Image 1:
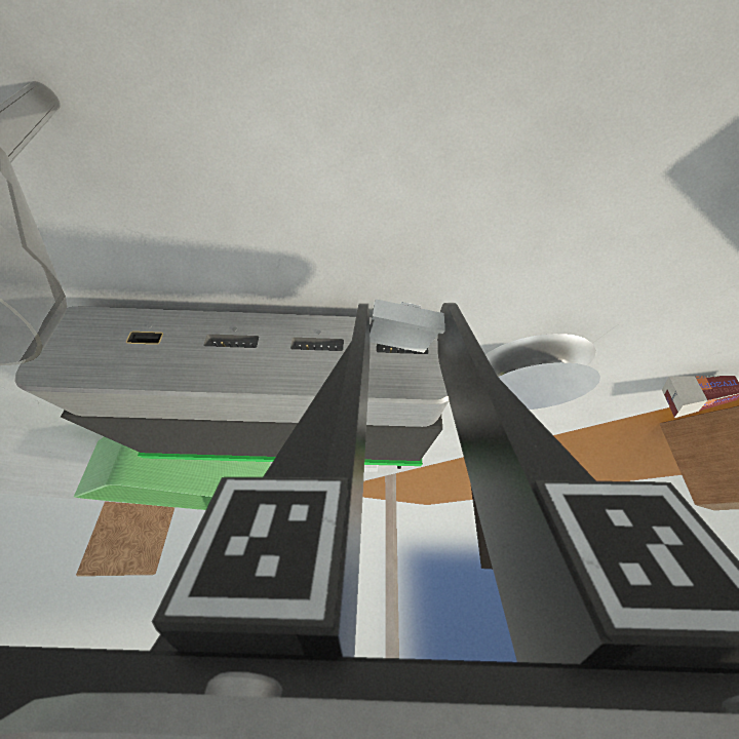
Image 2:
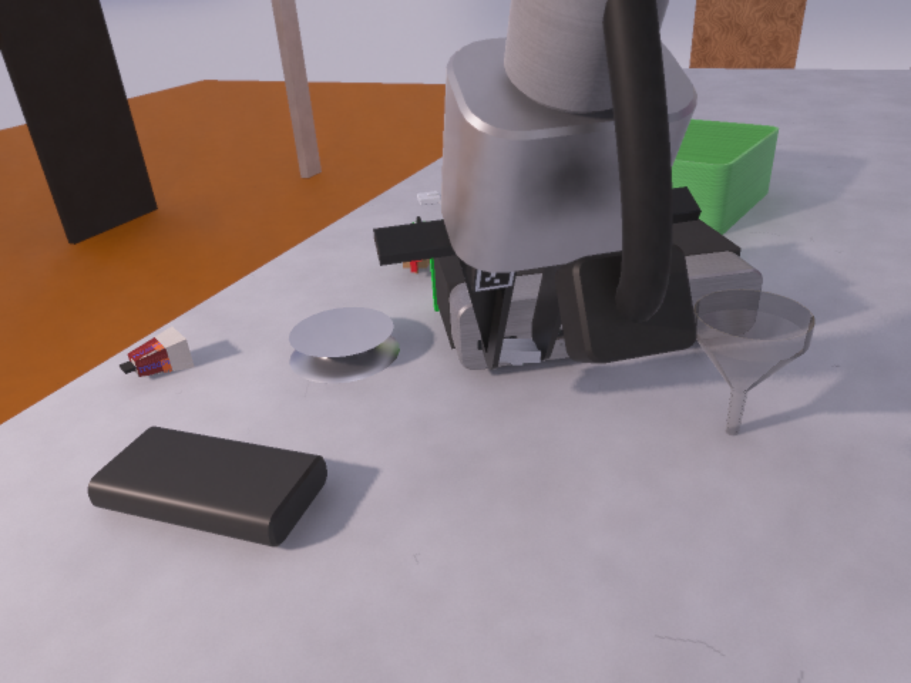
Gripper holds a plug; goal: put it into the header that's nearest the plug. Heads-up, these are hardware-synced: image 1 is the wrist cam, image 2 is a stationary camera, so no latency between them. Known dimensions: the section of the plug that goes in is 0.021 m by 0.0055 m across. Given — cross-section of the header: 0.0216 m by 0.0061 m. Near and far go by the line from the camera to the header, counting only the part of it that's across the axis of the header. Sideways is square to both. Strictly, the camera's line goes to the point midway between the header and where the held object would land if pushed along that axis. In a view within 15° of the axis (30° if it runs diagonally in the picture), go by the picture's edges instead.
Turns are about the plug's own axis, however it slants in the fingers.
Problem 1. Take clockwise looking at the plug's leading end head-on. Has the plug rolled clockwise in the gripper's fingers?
no
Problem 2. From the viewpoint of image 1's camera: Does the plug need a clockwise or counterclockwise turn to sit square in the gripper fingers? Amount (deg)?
counterclockwise, 8 degrees
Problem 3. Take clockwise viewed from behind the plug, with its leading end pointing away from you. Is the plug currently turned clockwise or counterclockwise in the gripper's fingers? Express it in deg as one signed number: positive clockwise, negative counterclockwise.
+8
